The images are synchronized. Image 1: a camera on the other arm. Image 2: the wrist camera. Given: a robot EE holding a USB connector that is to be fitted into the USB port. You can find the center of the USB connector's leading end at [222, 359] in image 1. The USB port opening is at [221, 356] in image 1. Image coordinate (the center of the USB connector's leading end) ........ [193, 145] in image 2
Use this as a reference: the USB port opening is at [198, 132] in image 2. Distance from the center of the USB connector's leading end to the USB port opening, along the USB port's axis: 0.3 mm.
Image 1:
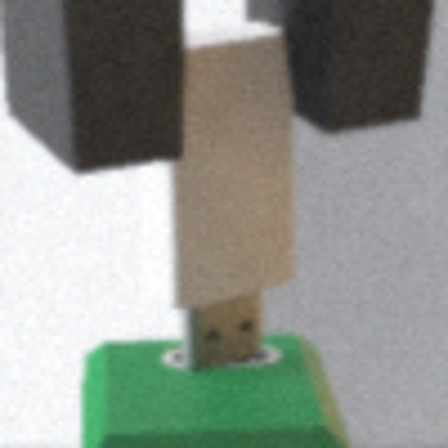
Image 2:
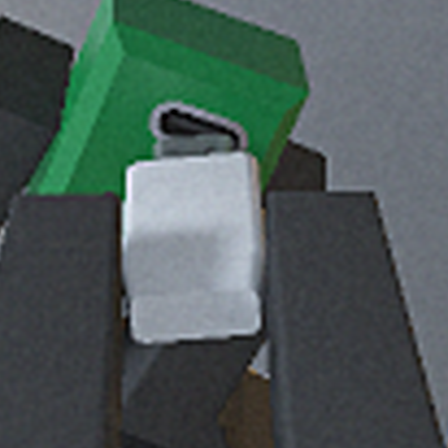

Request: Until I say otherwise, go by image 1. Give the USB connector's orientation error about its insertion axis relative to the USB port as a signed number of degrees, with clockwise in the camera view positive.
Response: -28.3°
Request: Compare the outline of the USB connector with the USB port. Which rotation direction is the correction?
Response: Clockwise
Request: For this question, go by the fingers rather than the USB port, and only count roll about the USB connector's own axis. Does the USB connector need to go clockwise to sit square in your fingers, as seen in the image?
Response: Yes
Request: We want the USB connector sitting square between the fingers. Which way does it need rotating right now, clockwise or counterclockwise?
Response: It needs rotating clockwise, by 5.3°.
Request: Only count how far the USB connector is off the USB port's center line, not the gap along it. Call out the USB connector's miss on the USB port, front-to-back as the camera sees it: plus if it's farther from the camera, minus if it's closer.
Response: -1.5 mm
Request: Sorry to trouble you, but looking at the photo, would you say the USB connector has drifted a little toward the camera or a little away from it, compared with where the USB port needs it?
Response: toward
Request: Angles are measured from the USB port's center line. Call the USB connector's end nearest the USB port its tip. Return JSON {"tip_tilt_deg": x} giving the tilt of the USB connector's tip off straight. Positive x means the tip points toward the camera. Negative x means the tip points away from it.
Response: {"tip_tilt_deg": -3.2}
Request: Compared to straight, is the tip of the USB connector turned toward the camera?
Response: No
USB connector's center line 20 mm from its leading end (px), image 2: [194, 251]
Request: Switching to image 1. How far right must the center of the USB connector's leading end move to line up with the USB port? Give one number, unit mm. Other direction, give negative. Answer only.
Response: -0.1
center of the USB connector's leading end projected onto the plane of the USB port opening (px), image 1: [222, 362]
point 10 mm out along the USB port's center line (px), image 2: [202, 177]
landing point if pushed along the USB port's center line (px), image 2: [193, 144]
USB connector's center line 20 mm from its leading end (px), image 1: [218, 148]
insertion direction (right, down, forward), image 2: [-0.02, -0.33, 0.94]
